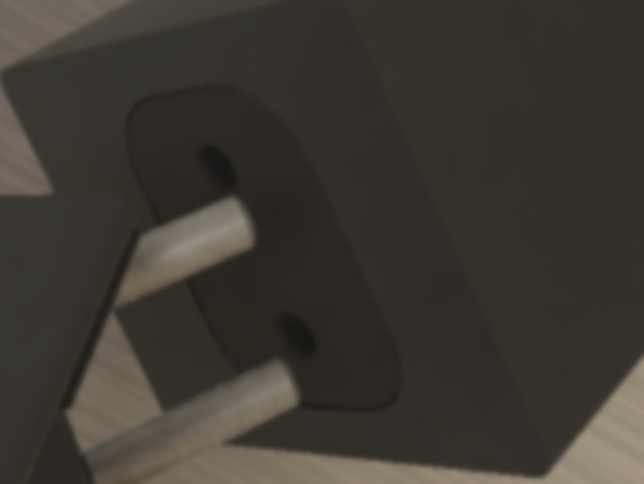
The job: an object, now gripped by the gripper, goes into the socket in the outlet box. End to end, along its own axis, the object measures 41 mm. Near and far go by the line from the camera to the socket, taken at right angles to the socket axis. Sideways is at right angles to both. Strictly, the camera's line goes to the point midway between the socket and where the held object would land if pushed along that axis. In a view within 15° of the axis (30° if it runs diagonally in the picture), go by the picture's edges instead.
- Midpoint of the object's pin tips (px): [271, 302]
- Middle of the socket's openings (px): [256, 253]
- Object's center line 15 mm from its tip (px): [96, 383]
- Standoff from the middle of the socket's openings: 11 mm
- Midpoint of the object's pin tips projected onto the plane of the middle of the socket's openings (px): [355, 231]
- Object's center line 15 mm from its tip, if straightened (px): [133, 416]

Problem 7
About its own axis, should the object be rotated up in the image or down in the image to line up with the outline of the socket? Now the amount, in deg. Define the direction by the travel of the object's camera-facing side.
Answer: Up, 26.4°

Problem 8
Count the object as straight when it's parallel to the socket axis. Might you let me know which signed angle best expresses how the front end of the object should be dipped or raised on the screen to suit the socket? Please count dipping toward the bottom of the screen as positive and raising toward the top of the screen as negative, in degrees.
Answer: -14.6°

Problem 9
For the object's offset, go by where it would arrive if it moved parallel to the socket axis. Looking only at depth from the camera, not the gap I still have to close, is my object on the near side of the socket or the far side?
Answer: It's on the near side.

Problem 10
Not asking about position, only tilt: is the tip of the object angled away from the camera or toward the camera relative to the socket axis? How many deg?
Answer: Toward, 23.6°

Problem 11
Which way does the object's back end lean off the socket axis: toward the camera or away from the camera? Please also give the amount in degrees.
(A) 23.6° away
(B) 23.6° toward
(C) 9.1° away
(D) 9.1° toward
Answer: A
